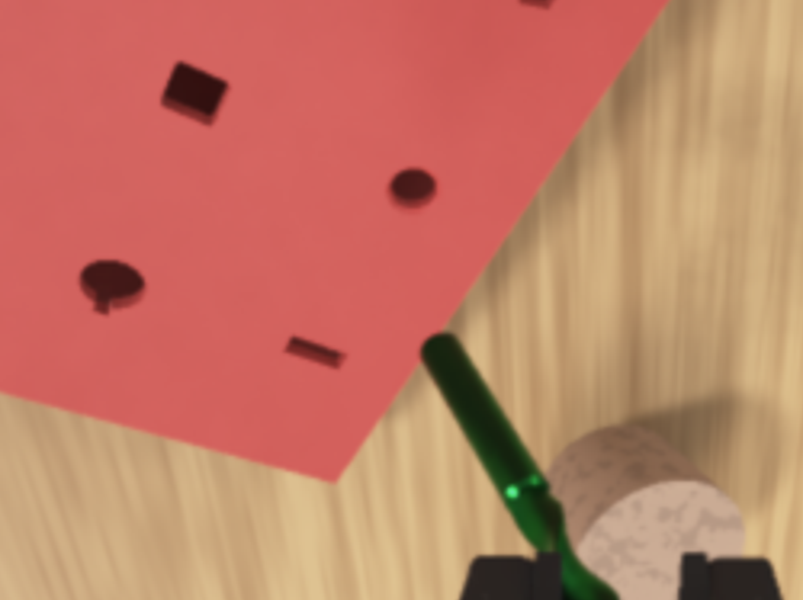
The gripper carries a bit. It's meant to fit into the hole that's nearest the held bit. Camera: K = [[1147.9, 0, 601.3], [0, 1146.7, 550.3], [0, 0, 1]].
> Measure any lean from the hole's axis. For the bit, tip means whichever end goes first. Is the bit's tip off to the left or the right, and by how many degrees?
The left, 14°
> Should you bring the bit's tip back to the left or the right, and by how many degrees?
The right, 14°
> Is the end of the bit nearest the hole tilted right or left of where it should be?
left
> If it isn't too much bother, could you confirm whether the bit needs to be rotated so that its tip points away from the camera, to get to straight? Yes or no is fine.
No
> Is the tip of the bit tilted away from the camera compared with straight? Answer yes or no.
yes
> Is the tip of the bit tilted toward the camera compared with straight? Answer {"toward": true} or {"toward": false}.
{"toward": false}
